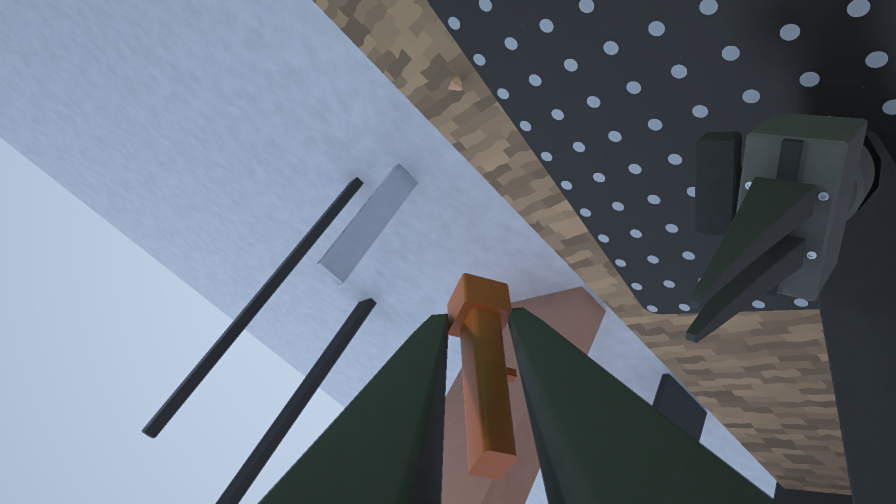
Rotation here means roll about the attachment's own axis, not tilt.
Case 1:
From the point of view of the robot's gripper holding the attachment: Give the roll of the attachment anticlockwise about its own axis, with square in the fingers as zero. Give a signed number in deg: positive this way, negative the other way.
-26
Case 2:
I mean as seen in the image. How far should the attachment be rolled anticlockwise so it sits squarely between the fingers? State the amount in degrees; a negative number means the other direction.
26
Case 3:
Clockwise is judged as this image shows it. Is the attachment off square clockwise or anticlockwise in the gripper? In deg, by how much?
Clockwise, 26 degrees
